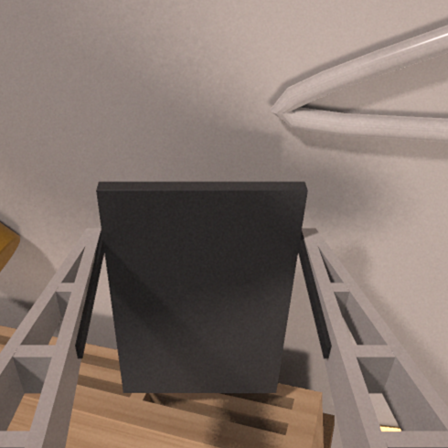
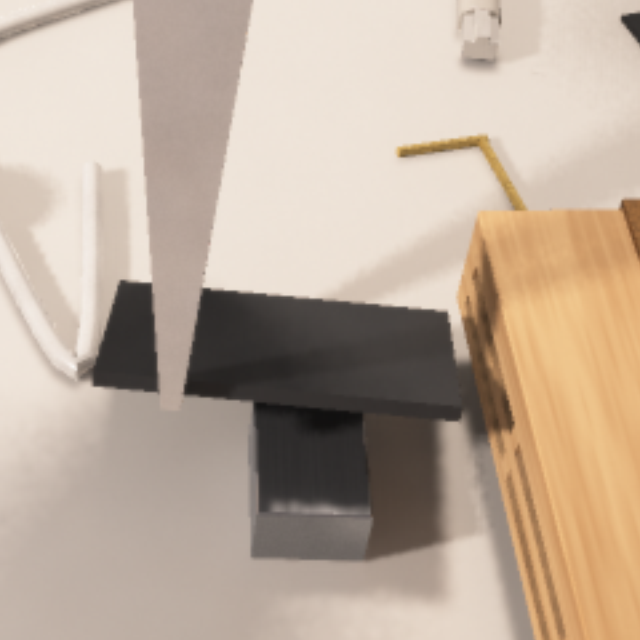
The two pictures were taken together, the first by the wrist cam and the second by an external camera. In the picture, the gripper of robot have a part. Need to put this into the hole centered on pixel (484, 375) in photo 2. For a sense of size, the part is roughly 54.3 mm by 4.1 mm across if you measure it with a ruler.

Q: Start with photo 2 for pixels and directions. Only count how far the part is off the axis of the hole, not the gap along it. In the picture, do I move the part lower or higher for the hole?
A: Move it lower in the picture.

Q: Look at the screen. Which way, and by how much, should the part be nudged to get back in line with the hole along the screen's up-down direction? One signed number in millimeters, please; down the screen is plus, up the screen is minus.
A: +3.0 mm

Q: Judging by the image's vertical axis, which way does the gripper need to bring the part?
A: Down

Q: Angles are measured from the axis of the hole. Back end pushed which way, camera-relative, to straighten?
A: Toward the camera.

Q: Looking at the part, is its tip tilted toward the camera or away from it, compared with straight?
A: toward

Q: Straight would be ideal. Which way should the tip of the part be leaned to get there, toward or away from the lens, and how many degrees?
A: Away from the lens, 6.4°

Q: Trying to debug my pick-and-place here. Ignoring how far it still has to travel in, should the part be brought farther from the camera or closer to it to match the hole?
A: Farther

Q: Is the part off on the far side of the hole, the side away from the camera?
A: No

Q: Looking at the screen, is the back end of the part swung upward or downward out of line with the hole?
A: upward

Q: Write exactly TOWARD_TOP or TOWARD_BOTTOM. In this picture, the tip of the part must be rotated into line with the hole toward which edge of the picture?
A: TOWARD_TOP
